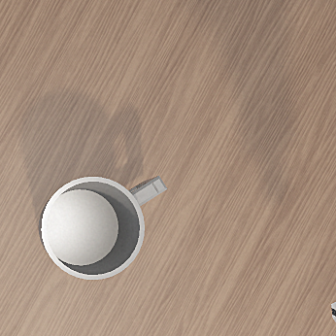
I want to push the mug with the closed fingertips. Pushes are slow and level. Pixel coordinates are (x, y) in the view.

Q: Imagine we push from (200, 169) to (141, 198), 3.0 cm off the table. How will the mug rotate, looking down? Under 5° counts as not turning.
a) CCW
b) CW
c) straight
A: c
